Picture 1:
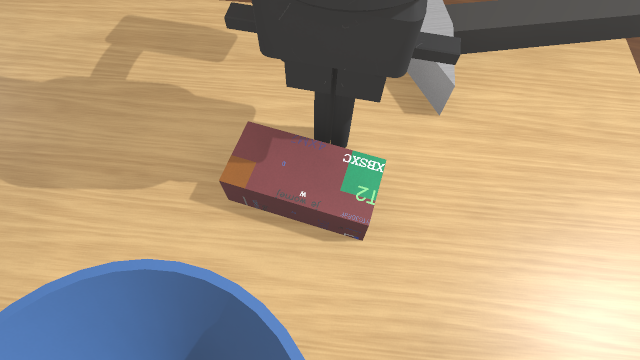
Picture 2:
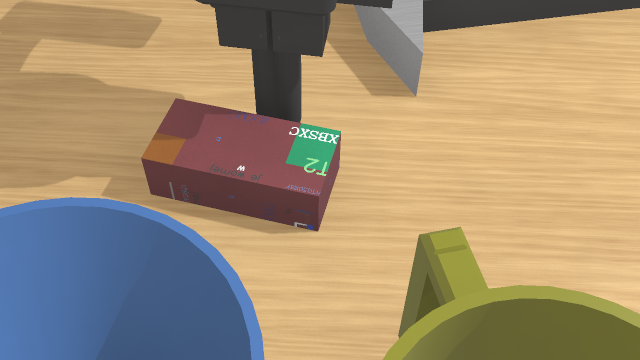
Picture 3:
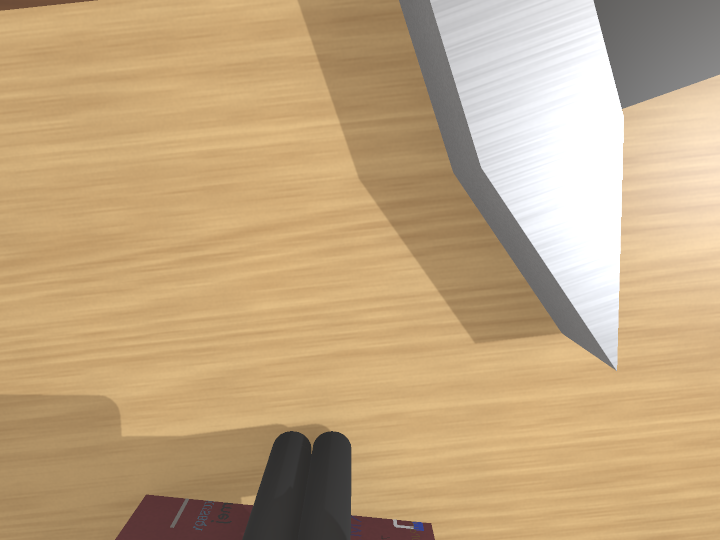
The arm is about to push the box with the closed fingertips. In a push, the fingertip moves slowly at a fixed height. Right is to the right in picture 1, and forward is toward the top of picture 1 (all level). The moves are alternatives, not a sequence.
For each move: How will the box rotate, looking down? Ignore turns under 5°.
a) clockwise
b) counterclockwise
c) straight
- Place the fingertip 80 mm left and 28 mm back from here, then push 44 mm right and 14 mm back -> b
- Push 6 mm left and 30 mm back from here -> a
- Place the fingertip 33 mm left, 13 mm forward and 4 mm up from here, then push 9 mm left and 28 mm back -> b
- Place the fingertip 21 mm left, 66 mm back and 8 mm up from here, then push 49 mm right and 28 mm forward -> b
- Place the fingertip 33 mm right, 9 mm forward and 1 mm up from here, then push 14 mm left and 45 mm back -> a
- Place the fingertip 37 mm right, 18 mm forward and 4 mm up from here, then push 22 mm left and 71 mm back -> a
